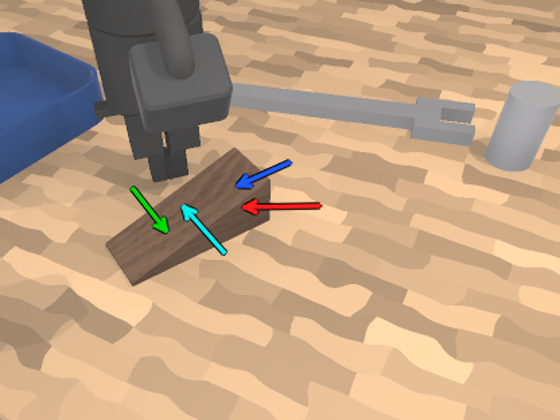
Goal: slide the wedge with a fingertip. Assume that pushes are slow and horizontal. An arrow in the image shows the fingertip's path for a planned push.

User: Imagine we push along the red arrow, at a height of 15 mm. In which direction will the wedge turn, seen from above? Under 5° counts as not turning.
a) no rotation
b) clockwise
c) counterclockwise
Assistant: a
